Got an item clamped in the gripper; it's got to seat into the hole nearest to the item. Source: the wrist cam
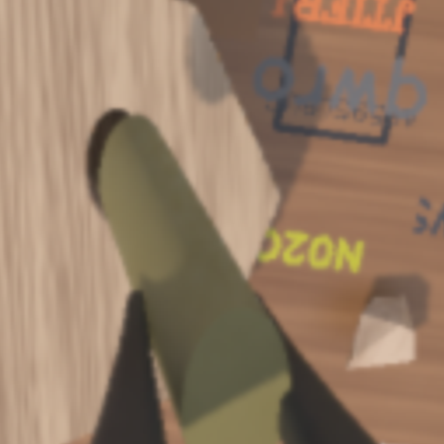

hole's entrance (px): (118, 166)
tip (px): (134, 177)
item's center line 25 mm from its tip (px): (157, 229)
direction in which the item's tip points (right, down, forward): [-0.09, -0.31, 0.95]
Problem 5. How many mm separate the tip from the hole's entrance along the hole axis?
Hard to tell from nearly end-on: about 30 to 56 mm. A look from the side would help.
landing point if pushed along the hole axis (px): (123, 141)
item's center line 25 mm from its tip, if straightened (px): (143, 210)
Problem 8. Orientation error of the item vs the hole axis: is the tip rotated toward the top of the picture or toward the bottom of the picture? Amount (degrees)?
8° up
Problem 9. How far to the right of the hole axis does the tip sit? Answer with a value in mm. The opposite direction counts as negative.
+1.1
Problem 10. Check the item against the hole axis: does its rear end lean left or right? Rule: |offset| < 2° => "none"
right
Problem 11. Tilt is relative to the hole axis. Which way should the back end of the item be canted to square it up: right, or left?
It should be canted left.
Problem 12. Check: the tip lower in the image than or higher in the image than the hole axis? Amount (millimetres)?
5.9 mm higher
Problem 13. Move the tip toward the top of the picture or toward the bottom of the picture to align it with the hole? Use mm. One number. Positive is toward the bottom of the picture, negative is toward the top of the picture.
+5.9
